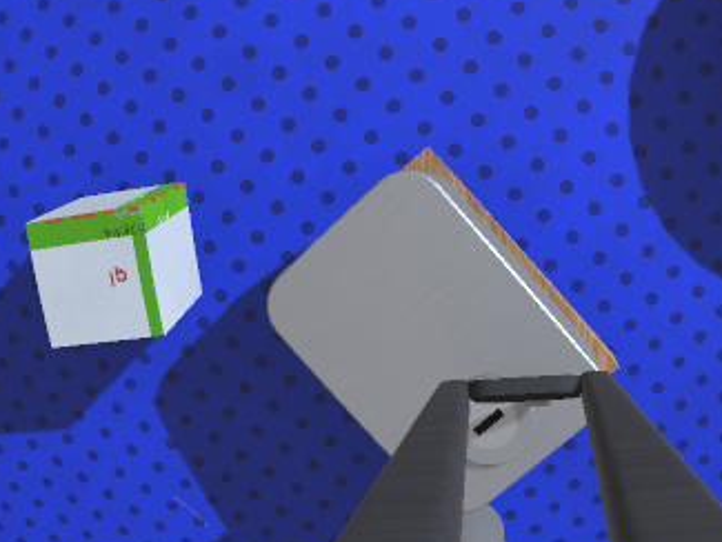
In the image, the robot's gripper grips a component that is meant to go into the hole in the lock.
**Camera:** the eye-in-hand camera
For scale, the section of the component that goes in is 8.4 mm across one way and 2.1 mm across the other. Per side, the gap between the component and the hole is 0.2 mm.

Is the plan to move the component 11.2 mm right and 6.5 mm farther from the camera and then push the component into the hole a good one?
No. That move goes the wrong way. Swing the component's tail end 4 degrees right and 19 degrees farther from the camera, pivoting on its tip. Turn it 37 degrees counterclockwise, as seen from its tail end. Shift the component 11.2 mm left and 6.5 mm farther from the camera. Then slide it straight in.
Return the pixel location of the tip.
(534, 402)
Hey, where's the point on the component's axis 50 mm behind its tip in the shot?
(523, 385)
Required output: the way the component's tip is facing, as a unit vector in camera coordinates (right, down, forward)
[0.05, 0.12, 0.99]
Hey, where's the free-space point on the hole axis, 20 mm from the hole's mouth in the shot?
(484, 448)
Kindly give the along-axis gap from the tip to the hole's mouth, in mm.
1.8 mm
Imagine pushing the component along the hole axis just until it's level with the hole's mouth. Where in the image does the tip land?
(534, 400)
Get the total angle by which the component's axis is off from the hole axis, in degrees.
20 degrees
